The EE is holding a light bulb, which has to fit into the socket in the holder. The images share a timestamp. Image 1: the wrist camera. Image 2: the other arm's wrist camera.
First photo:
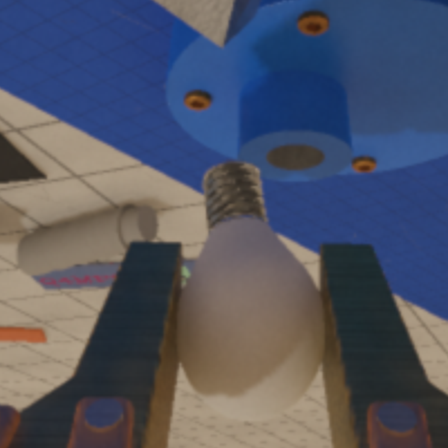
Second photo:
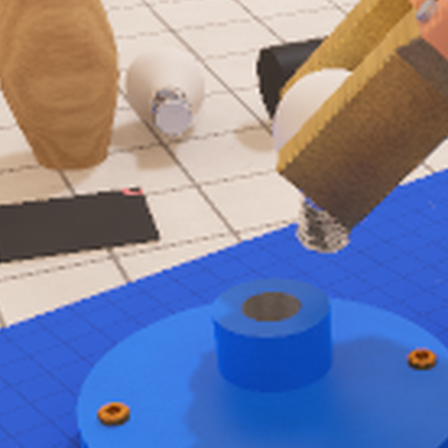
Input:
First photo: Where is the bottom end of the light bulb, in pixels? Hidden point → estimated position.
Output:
(230, 175)

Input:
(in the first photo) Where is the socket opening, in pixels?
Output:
(295, 157)

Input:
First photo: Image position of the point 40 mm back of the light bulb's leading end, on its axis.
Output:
(262, 415)

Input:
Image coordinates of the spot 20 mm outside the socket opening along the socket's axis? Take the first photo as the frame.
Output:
(299, 256)

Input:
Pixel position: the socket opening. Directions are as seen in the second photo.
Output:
(271, 306)

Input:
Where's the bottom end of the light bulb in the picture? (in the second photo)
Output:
(322, 238)

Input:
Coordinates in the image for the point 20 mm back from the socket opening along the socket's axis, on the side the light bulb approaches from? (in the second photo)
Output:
(264, 223)

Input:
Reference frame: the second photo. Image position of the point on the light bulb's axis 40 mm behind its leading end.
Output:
(340, 78)

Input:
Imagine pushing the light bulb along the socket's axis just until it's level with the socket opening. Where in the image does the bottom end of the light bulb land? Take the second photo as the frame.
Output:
(324, 274)

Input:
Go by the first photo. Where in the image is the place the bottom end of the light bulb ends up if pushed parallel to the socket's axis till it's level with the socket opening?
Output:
(231, 132)

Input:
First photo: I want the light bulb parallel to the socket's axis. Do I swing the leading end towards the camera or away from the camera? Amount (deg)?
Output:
towards, 8°

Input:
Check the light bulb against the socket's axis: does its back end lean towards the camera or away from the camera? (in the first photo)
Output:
towards

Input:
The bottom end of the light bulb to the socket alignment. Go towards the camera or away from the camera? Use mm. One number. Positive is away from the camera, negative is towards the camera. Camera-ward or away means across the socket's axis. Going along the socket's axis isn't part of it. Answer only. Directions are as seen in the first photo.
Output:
12

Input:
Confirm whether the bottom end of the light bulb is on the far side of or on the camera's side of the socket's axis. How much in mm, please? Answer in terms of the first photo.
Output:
camera's side, 12 mm

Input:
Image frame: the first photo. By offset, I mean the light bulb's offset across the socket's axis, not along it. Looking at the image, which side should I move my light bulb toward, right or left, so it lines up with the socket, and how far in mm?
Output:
Right, 14 mm

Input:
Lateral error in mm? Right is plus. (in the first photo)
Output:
-14 mm

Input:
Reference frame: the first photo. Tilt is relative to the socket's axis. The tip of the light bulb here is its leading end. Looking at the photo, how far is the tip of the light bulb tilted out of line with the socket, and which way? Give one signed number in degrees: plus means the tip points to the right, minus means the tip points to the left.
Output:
-9°

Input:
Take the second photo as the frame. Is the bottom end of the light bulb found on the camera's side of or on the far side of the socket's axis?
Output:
far side
